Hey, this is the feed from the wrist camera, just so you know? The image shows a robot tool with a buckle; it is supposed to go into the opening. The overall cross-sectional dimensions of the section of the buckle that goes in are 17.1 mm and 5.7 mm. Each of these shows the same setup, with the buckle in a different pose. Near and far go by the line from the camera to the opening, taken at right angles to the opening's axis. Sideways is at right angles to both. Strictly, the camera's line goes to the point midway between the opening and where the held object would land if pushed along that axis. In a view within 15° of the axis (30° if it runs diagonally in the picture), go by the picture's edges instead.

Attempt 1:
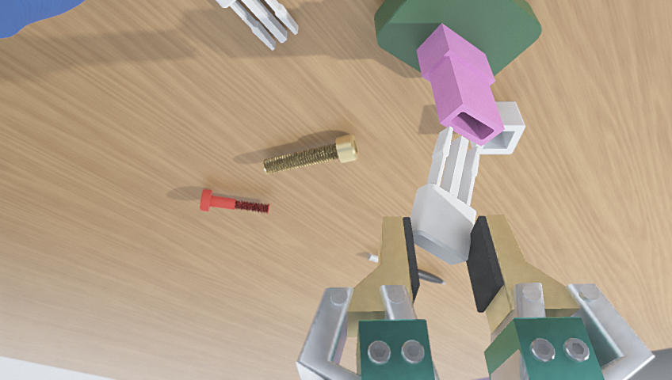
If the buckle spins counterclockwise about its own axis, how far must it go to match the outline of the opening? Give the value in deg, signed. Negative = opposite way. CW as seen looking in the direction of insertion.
-3

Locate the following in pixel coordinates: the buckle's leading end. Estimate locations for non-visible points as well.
[459, 140]

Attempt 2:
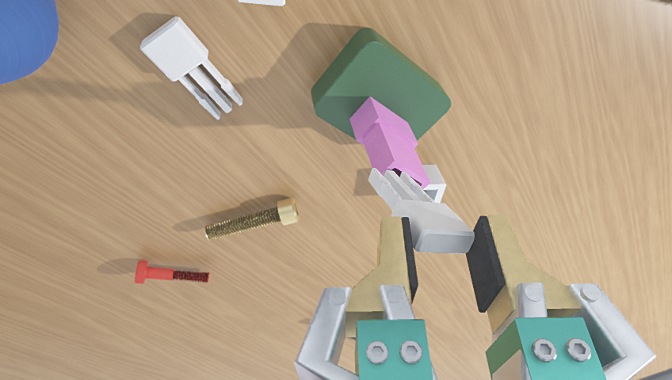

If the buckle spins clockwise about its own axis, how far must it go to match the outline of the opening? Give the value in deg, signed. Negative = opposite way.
20

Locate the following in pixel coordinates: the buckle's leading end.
[386, 176]

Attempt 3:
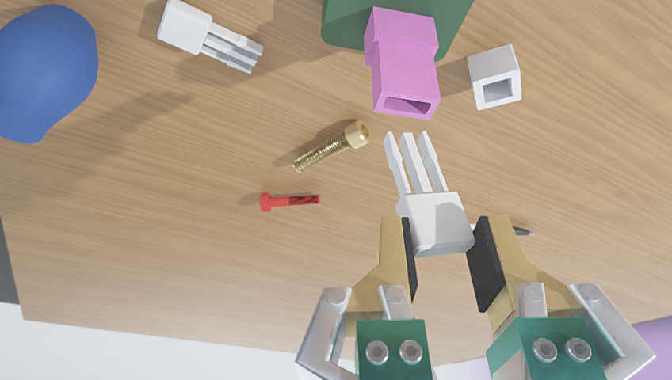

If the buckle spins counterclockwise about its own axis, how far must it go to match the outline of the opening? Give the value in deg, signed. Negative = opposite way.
0

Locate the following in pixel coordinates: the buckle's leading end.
[404, 136]

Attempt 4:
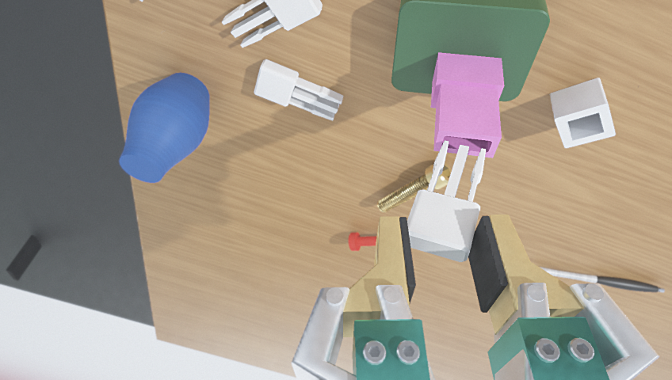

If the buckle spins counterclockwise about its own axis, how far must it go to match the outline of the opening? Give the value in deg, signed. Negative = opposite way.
-4

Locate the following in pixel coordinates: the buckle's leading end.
[463, 150]

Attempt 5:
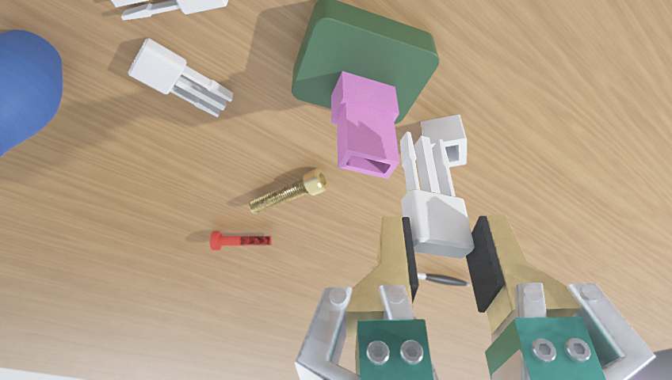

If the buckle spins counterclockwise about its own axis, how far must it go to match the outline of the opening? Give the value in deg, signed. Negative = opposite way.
-1

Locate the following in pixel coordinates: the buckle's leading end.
[421, 140]

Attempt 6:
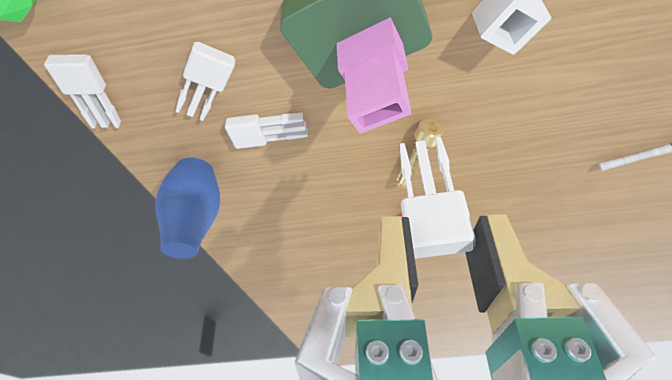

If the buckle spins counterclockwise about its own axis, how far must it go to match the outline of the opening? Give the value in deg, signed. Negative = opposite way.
15

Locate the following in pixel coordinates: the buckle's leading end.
[420, 145]

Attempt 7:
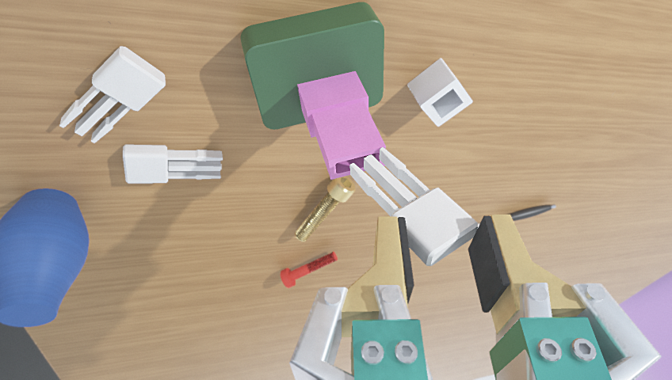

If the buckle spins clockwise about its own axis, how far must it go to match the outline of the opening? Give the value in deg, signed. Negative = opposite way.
-2

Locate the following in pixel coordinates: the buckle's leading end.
[366, 161]

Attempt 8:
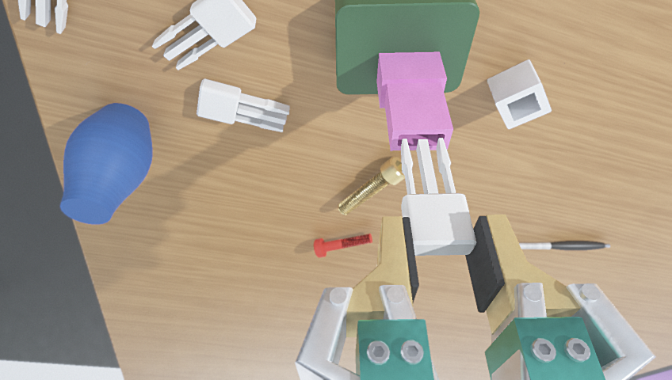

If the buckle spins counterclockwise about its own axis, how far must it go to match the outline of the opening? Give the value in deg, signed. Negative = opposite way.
0

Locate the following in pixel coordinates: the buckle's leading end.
[421, 143]
